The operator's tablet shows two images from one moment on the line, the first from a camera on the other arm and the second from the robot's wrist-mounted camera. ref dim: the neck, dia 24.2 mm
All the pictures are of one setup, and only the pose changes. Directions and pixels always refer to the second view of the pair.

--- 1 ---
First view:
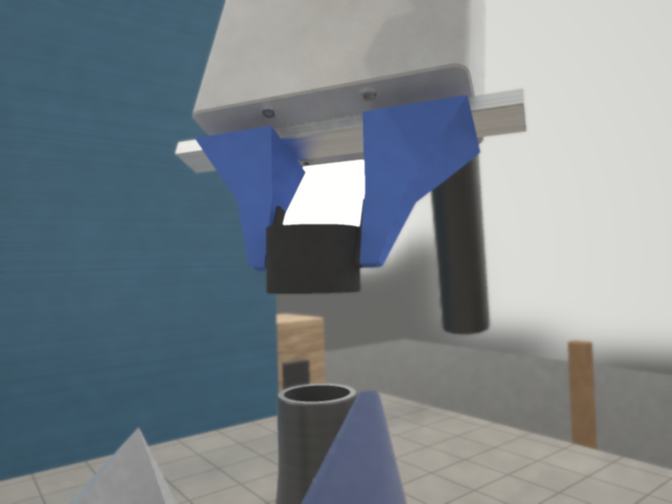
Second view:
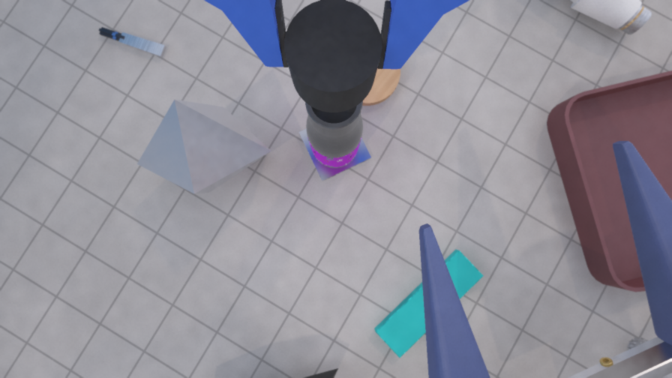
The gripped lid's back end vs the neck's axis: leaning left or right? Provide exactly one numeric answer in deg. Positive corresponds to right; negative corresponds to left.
0
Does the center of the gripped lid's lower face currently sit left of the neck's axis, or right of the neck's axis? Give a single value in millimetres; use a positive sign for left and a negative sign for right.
0.0
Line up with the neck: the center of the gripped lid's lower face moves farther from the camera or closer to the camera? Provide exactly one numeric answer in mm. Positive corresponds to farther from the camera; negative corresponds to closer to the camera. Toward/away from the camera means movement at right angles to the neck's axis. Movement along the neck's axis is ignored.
0.1
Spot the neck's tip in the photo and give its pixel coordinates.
(333, 100)
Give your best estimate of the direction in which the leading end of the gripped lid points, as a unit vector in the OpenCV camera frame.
[-0.01, 0.11, 0.99]

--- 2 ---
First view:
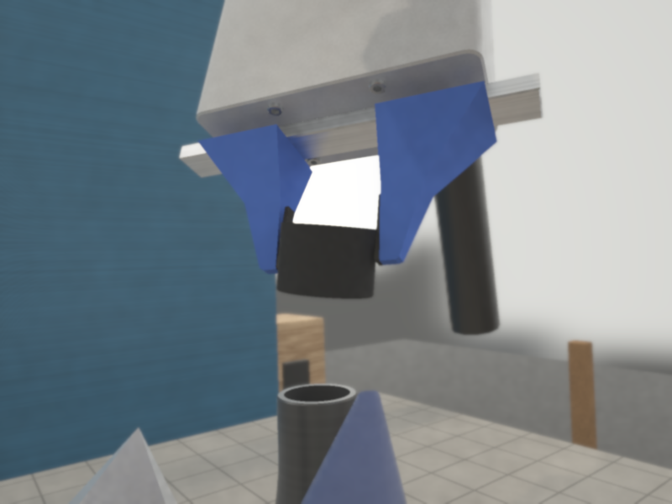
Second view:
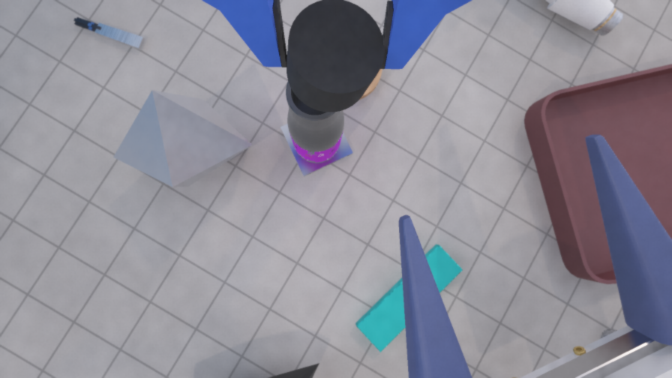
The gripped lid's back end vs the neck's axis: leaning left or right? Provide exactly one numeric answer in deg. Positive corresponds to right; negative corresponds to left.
6
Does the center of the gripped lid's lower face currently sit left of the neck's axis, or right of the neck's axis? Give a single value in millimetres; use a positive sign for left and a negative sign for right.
-5.0
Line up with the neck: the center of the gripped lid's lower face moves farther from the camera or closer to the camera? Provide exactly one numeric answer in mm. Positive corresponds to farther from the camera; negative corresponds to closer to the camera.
3.2
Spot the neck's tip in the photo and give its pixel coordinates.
(314, 91)
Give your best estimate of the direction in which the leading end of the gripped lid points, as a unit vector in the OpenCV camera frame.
[-0.16, 0.08, 0.98]

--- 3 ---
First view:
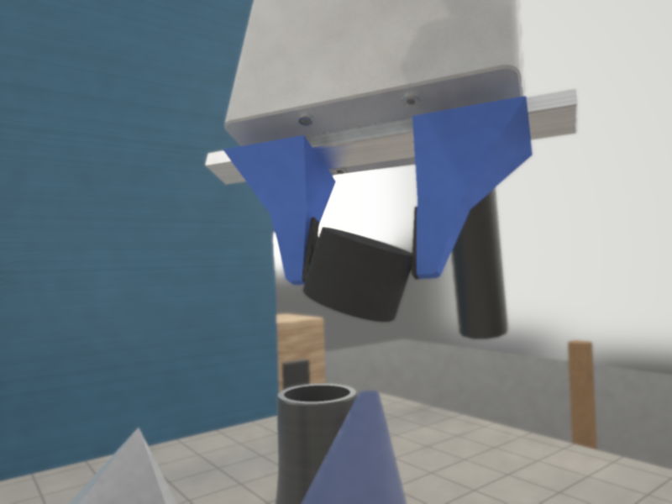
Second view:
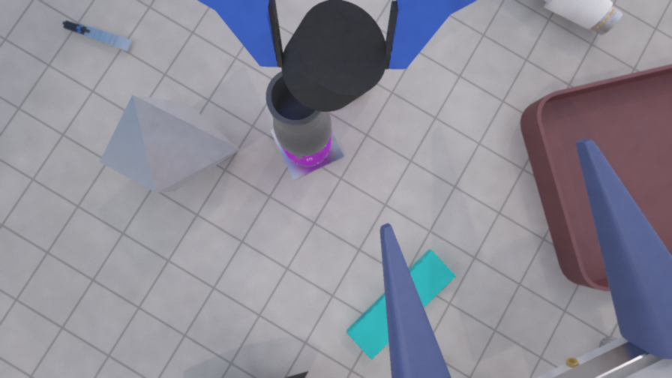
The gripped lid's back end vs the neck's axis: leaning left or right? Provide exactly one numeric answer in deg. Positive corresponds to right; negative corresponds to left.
20
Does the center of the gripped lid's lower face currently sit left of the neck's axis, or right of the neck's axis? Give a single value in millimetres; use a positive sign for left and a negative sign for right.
-10.9
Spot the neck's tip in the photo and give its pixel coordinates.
(295, 96)
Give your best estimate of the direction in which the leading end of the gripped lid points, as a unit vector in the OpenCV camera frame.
[-0.38, 0.06, 0.92]

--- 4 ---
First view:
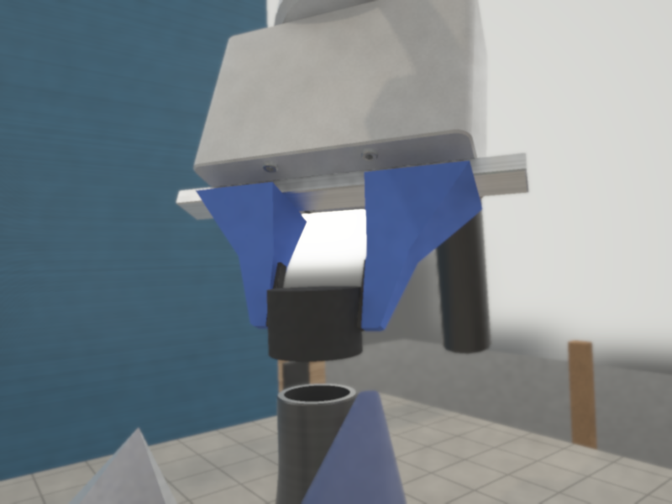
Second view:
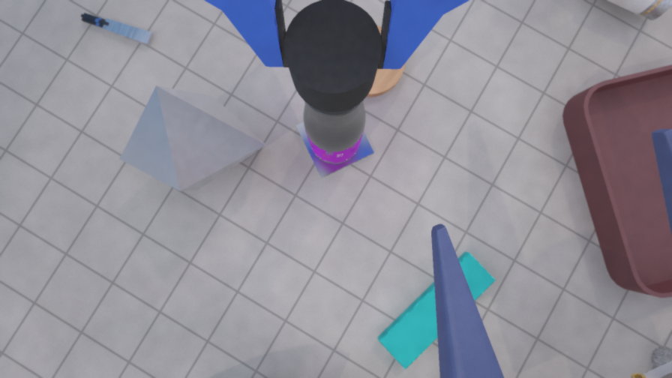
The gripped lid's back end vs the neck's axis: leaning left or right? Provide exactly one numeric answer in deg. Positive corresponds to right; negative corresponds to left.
0
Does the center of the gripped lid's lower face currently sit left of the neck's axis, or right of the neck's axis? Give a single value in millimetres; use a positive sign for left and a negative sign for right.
0.0
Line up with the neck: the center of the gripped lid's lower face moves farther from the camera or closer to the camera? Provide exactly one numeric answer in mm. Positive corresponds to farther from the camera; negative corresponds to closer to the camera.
0.0
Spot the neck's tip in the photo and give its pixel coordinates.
(333, 84)
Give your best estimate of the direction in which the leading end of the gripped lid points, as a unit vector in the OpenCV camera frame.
[0.00, 0.08, 1.00]

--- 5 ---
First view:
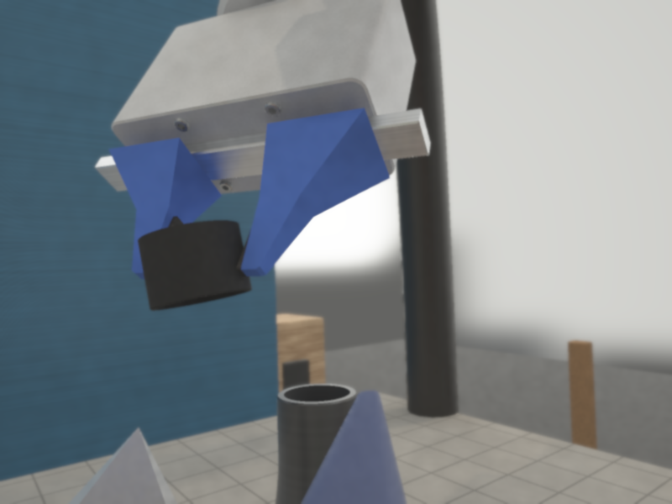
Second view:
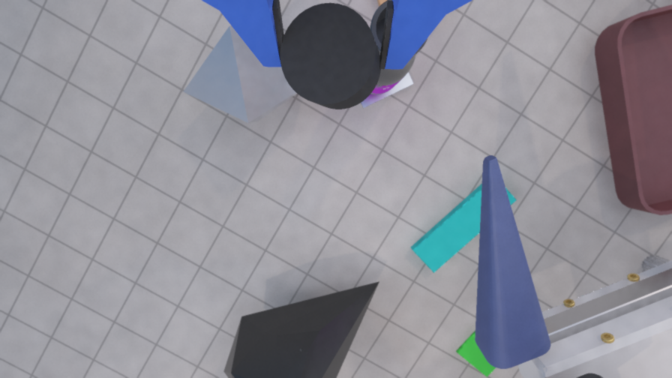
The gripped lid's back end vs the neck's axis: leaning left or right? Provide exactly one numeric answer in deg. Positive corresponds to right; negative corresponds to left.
-11
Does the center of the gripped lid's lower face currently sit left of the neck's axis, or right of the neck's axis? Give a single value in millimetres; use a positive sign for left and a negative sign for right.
24.8
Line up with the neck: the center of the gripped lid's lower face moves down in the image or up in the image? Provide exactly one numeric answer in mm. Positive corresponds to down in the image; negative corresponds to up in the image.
-20.8
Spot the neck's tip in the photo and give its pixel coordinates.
(400, 27)
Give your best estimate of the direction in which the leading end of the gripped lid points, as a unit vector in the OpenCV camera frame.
[0.19, -0.12, 0.97]
